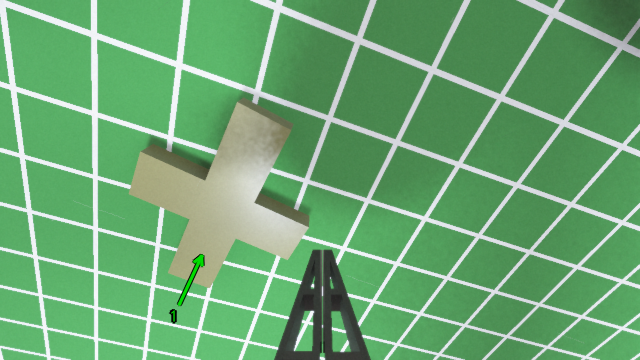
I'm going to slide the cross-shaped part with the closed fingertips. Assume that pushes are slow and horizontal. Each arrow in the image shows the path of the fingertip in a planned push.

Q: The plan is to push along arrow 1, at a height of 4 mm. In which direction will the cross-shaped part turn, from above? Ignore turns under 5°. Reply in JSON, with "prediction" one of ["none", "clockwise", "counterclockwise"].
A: {"prediction": "none"}
